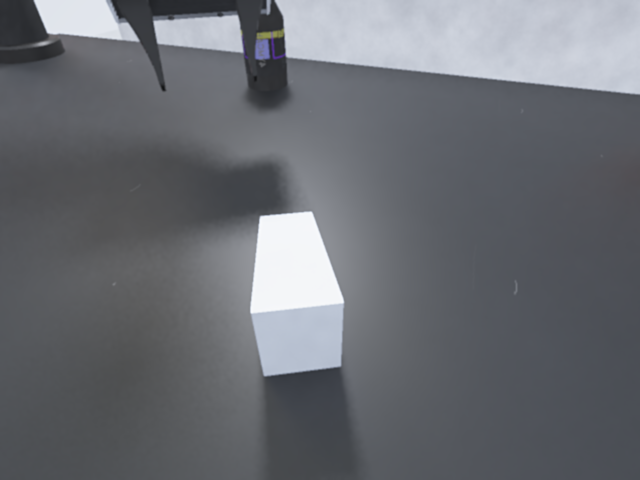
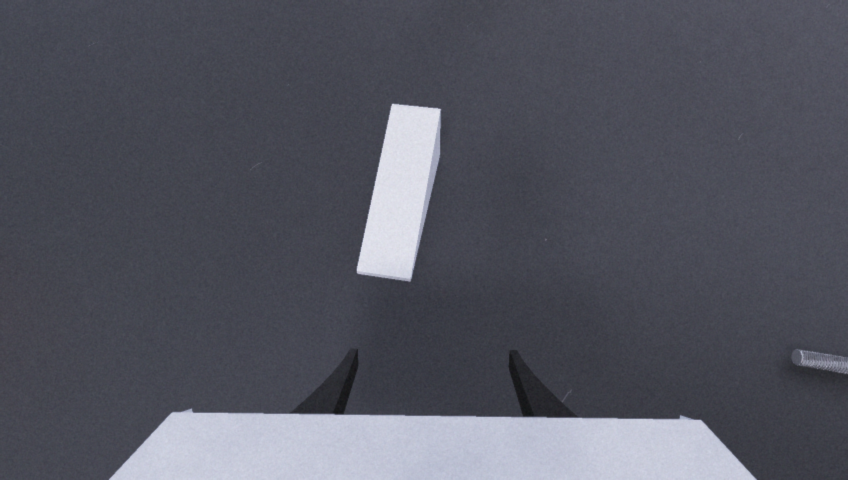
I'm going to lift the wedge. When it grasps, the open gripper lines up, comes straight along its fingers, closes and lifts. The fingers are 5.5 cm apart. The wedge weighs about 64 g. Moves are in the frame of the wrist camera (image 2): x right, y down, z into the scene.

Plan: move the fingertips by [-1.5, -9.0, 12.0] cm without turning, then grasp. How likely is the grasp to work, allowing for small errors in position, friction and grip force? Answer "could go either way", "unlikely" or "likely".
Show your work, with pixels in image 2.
Open fingertips: [362, 165] and [449, 166]
Their height above the table: 1.9 cm
Way in: clear.
The fingers overlap it by 1.4 cm from their tips.
Width at the pads: 3.3 cm
Once gripped, the pads press on it about 10° from head-on.
Weight: about 64 g
Center of mass: [406, 177]
The pads can hold that.
Answer: likely

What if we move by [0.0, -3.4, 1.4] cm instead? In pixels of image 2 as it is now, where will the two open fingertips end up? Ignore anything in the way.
[363, 261] and [502, 262]

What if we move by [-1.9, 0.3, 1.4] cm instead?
[316, 356] and [455, 357]

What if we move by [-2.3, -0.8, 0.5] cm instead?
[300, 333] and [446, 334]

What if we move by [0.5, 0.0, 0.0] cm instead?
[372, 356] and [523, 358]

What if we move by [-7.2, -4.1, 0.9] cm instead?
[174, 244] and [315, 245]

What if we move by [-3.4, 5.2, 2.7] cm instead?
[288, 461] and [417, 463]
